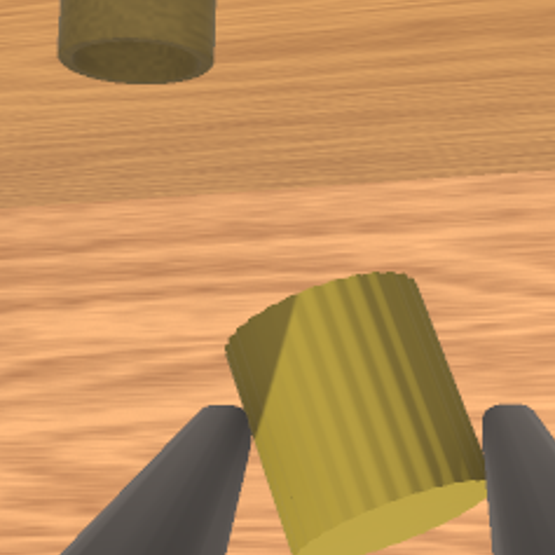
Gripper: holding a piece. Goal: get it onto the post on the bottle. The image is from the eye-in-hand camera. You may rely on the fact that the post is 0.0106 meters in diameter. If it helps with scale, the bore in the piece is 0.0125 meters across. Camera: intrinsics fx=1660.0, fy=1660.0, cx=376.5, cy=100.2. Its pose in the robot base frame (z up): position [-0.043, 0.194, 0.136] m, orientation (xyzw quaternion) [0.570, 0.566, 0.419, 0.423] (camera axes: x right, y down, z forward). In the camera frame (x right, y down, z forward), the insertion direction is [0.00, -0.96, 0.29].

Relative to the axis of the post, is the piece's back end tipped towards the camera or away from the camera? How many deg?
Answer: 11° towards
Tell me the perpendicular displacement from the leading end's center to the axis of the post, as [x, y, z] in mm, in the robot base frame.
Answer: [-28.0, -11.6, 0.0]
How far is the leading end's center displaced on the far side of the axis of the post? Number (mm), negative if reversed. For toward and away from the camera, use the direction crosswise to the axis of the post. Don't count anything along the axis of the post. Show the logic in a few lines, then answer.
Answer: Leading end at (321,319), post at (136,62)
Gap along the axis ≈ 12.9 mm
Pushed straight on, it lands at (323,166)
Its miss has a component of 98.6 px away from the camera
Scale that way ≈ 3.68 px/mm
Offset = 98.6 / 3.68 = 26.8 mm
Answer: 26.8
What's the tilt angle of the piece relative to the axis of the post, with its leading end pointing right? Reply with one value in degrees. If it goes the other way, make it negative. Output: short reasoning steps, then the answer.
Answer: Leading end at (321,319)
10 mm back along its center line: (362,432)
If it were straight, that would be at (320,443)
The difference has a component of 40.7 px right
At about 12.55 px/mm, that's 40.7 / 12.55 = 3.2 mm
Its back end leans asin(3.2 / 10) = 19° that way, so its leading end points left
Answer: -19
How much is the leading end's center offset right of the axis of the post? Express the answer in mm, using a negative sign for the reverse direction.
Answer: 14.2
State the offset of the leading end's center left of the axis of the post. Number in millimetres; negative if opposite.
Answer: -14.2
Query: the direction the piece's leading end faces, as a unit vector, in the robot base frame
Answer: [0.15, -0.34, -0.93]
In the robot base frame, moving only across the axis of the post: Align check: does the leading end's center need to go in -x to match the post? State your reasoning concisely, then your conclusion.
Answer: Move right ≈ -14.2 mm, along [0.09, 1.00, 0.00]
Move away from the camera ≈ -26.8 mm, along [1.00, -0.09, 0.00]
x: -14.2 × 0.09 + -26.8 × 1.0 = -28.1 mm
Answer: yes
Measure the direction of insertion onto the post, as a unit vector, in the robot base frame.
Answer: [0.00, 0.00, -1.00]
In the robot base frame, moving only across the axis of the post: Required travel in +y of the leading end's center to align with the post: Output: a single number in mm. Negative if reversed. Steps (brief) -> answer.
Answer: Move right ≈ -14.2 mm, along [0.09, 1.00, 0.00]
Move away from the camera ≈ -26.8 mm, along [1.00, -0.09, 0.00]
y: -14.2 × 1.0 + -26.8 × -0.09 = -11.8 mm
Answer: -11.8
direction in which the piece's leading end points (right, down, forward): [-0.34, -0.85, 0.41]
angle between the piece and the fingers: 58°
